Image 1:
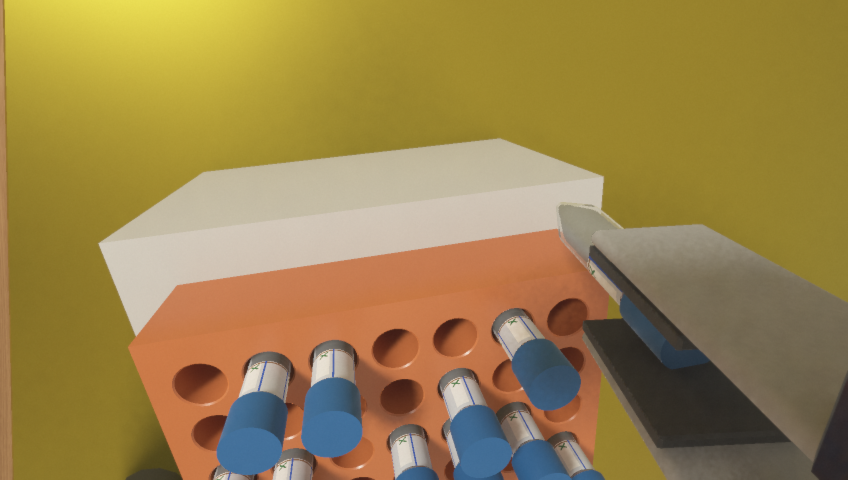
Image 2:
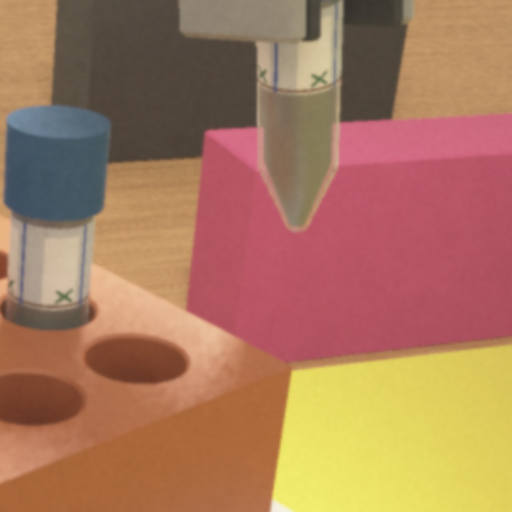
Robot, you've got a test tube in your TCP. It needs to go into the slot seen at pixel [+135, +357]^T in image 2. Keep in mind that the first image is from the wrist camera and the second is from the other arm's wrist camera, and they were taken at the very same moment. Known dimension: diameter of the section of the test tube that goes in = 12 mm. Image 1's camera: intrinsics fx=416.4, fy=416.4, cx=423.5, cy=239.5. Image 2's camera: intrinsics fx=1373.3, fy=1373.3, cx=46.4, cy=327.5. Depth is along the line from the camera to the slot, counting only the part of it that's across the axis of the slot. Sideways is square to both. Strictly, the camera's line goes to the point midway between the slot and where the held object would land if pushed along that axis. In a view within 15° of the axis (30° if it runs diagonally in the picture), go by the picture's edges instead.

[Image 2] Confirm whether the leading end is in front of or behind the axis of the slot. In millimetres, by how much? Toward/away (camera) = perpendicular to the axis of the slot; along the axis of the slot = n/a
behind, 36.7 mm
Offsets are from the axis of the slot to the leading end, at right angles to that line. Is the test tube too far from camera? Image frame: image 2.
Yes
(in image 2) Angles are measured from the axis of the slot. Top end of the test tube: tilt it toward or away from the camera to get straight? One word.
away
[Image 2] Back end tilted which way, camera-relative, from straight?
Toward the camera.
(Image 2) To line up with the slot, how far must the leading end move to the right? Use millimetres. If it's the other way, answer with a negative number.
-21.0
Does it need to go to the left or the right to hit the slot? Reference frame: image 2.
left
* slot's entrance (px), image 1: (568, 318)
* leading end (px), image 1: (561, 206)
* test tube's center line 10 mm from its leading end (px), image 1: (579, 224)
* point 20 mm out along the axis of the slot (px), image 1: (603, 355)
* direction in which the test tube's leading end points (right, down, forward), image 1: [-0.19, -0.51, 0.84]
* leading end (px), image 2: (297, 227)
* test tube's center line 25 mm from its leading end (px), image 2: (298, 77)
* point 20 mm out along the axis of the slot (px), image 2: (148, 222)
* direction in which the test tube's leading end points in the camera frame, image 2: [0.09, 0.84, 0.53]
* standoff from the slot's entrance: 7.3 mm
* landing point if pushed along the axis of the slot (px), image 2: (290, 270)
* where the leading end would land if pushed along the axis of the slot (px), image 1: (548, 199)
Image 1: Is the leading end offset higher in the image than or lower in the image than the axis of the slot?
higher
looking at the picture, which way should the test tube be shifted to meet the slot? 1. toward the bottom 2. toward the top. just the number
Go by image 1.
1
